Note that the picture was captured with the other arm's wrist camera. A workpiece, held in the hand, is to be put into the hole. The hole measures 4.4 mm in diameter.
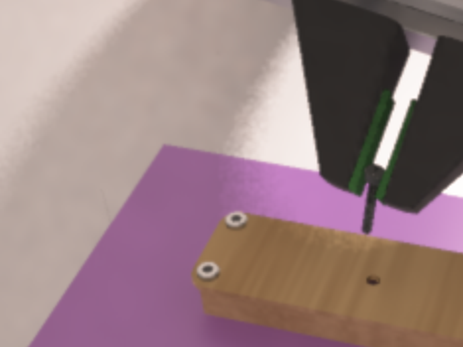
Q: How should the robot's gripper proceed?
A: Swing the workpiece's rear end 7° left and 4° to the far side, pivoting on its tip. Move the workpiece 1.6 mm right and 1.9 mm to the far side. Then slide it straight in.
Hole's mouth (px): (373,280)
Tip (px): (366,230)
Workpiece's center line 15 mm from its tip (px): (372,191)
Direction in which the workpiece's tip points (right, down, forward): [-0.12, 0.60, 0.79]
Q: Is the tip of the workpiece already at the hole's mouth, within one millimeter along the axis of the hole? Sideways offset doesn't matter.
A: No
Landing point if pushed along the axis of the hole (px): (367,284)
